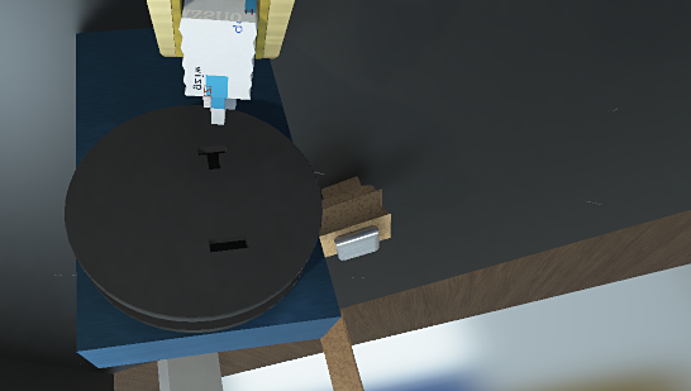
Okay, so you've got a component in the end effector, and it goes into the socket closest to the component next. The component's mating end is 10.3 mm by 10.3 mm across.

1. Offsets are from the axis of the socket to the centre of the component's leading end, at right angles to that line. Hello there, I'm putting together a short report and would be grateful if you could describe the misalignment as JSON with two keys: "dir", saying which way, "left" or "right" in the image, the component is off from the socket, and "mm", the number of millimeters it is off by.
{"dir": "right", "mm": 1.8}

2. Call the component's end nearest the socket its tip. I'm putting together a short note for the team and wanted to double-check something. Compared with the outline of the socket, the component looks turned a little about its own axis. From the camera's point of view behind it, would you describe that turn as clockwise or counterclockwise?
Clockwise

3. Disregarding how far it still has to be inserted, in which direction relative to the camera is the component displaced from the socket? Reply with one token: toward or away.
toward

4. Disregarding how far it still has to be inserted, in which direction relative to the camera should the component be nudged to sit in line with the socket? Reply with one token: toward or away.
away
